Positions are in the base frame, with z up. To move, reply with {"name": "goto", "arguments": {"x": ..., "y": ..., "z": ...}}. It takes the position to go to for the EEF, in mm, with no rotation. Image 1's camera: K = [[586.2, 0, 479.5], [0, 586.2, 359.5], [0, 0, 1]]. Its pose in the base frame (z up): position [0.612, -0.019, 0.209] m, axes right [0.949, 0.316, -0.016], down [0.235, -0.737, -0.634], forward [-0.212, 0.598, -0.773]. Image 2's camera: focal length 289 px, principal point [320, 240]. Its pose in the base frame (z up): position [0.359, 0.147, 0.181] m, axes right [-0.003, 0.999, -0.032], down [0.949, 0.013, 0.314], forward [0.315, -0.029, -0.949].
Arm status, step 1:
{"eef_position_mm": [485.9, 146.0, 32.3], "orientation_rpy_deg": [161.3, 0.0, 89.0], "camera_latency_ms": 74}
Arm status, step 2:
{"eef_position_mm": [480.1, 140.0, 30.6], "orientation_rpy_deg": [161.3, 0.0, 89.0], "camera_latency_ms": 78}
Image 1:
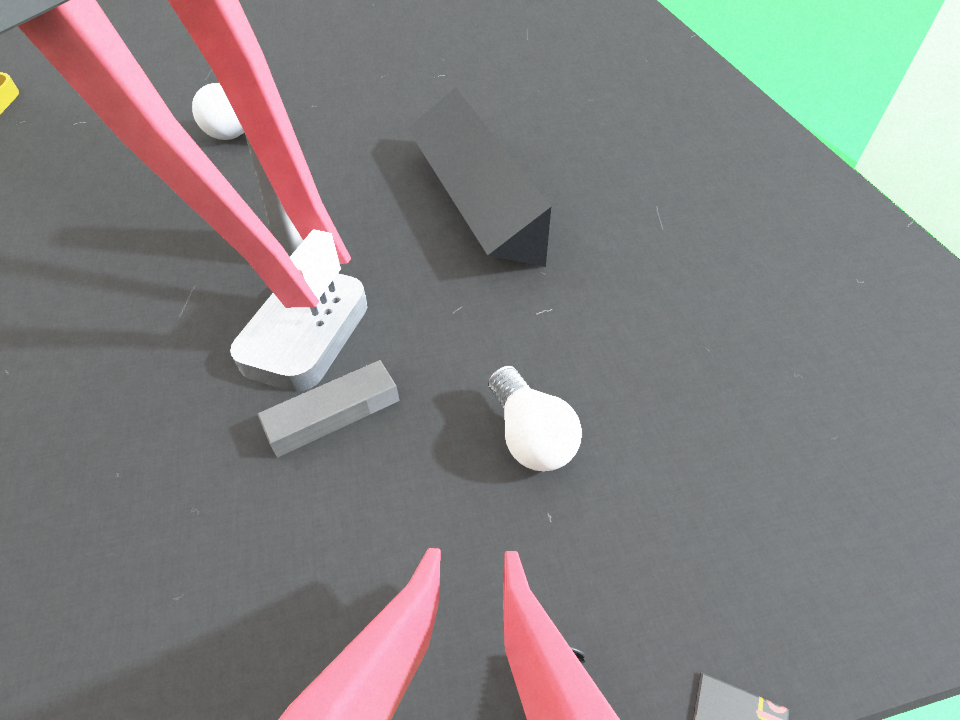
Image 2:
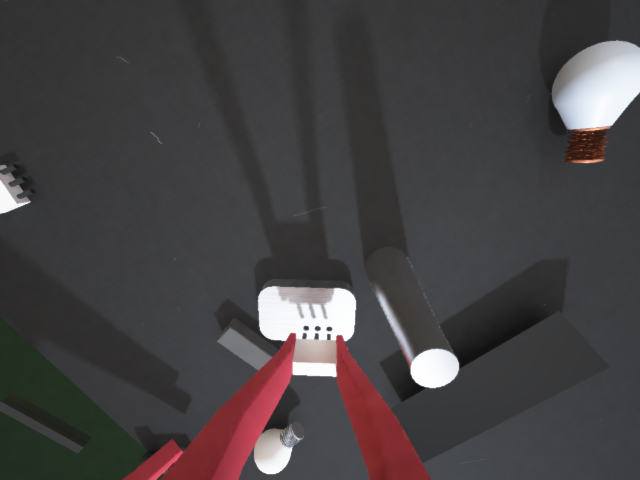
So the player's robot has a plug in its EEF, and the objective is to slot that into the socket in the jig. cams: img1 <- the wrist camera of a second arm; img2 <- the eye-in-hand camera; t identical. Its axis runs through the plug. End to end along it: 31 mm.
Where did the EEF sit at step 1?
[485.9, 146.0, 32.3]

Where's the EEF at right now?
[480.1, 140.0, 30.6]

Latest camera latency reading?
78 ms

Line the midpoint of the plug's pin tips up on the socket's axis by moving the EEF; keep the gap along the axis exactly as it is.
{"name": "goto", "arguments": {"x": 480.1, "y": 140.4, "z": 30.6}}
